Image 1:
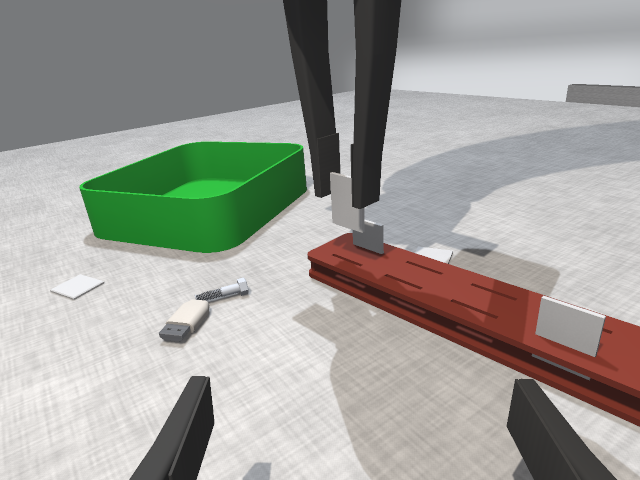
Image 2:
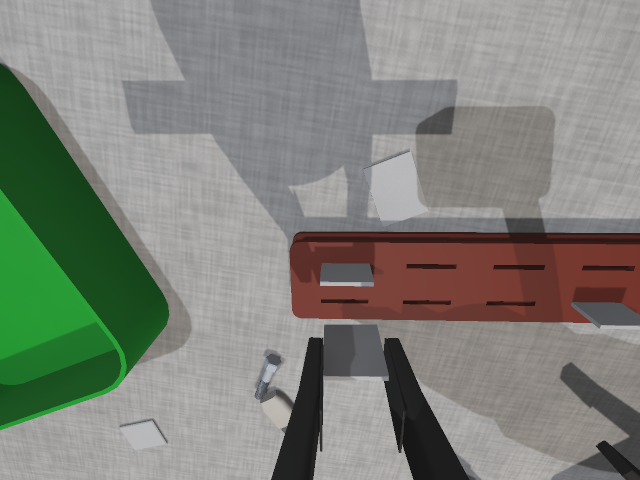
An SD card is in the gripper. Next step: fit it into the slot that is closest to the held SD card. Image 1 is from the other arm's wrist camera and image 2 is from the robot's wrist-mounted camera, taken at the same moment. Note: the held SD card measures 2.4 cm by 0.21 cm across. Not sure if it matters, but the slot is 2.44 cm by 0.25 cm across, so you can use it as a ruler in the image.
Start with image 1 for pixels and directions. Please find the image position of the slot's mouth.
(346, 259)
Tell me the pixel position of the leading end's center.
(348, 227)
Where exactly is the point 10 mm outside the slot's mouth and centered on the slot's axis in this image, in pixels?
(346, 245)
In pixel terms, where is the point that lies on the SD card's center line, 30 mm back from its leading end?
(346, 179)
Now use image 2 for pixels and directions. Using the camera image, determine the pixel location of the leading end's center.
(350, 326)
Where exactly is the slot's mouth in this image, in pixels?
(344, 301)
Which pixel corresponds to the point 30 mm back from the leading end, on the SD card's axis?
(355, 374)
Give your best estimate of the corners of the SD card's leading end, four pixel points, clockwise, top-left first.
(324, 324), (377, 324), (376, 328), (324, 327)
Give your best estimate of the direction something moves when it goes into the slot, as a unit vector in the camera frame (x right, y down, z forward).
[0.04, -0.36, 0.93]
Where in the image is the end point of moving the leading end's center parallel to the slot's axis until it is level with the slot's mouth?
(348, 300)
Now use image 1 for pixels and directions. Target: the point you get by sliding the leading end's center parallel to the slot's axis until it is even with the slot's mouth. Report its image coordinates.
(349, 260)
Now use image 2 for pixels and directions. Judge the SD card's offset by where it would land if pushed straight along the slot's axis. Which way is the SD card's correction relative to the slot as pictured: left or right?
Left
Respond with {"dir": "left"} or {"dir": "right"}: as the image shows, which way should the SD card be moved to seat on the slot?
{"dir": "left"}
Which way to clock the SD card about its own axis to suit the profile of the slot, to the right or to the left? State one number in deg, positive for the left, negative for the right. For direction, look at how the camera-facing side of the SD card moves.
0
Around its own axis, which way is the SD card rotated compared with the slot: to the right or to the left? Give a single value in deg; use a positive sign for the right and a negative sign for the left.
0
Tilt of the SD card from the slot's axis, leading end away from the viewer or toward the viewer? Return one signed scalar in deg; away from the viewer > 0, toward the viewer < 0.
0
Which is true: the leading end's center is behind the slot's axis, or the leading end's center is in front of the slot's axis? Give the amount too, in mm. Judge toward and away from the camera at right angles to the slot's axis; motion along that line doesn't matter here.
in front, 0.3 mm
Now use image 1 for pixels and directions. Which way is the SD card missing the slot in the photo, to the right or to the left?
It's missing it to the right.
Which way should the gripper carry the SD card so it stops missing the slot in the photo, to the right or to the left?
It should carry it to the left.
